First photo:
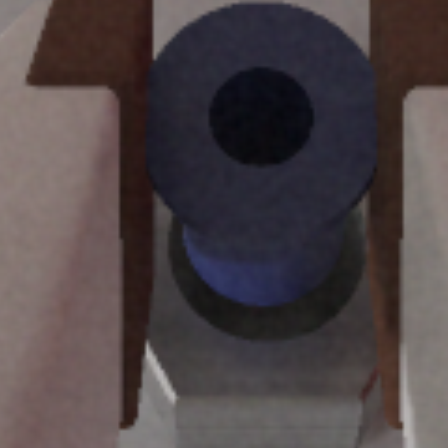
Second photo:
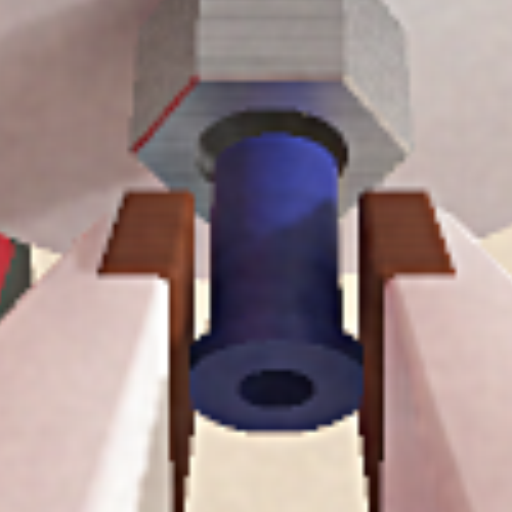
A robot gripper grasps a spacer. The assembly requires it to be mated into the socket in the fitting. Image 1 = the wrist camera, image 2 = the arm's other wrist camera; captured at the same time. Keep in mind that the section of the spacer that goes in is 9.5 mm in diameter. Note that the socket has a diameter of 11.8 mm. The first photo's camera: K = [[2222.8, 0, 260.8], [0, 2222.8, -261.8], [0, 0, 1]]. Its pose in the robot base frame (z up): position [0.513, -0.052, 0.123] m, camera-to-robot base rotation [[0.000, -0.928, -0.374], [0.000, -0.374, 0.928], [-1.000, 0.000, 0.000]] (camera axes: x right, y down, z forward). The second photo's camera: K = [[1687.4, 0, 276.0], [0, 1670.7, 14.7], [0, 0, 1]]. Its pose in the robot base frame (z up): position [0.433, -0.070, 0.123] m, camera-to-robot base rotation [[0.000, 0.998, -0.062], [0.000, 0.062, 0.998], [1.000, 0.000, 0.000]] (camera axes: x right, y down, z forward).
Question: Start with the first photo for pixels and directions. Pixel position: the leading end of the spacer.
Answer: (263, 225)
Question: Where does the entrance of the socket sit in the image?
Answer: (267, 242)
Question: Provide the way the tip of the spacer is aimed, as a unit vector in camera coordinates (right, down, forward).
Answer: [0.01, 0.49, 0.87]
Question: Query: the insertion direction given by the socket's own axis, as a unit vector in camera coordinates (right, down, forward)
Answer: [0.00, 0.50, 0.87]
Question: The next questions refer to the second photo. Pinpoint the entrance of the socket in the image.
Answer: (271, 155)
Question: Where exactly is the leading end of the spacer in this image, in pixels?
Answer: (274, 172)
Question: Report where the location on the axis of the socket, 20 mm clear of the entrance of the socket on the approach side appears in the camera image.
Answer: (271, 388)
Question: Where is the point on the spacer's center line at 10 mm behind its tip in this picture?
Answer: (275, 283)
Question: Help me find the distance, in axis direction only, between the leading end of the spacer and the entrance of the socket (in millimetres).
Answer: 1.1
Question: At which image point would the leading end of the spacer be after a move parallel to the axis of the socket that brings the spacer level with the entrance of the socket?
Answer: (274, 161)
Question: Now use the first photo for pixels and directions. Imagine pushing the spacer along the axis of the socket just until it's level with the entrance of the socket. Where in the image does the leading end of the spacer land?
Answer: (263, 230)
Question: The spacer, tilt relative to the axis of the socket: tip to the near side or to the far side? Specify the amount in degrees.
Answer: 0.3° to the far side
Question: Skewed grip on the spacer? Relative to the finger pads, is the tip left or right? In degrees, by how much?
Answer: 0.5° right
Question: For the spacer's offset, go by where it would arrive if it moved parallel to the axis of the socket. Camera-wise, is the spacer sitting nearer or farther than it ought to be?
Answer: farther
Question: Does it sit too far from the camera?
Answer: Yes.
